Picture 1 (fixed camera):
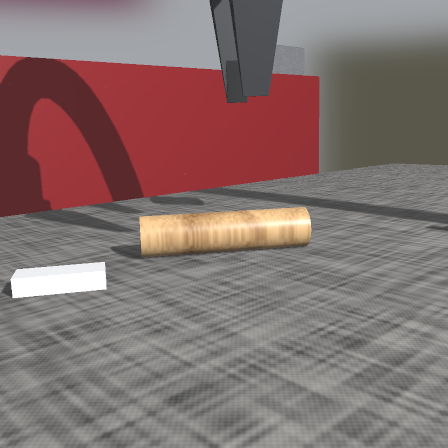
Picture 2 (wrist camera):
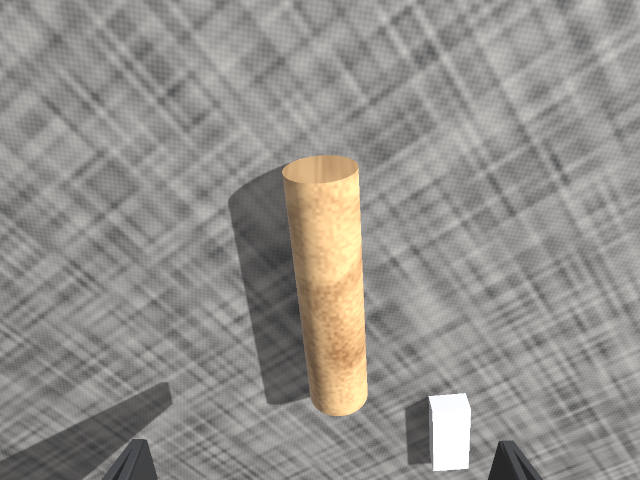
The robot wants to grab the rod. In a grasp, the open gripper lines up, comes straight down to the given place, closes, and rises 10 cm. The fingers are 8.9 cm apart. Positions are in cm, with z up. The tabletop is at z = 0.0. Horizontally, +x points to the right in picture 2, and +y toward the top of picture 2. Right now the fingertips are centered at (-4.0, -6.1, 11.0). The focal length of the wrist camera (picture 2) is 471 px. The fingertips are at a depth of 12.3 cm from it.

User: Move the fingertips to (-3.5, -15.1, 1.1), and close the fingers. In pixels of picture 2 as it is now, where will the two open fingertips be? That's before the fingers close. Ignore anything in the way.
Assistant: (248, 400) and (414, 401)

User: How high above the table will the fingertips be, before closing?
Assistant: 1.1 cm

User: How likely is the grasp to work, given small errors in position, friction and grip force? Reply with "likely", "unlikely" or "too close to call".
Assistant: unlikely

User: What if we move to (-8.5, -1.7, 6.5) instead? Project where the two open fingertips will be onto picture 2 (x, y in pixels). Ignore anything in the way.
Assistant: (25, 228) and (321, 229)

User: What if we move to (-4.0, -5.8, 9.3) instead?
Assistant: (169, 401) and (475, 402)
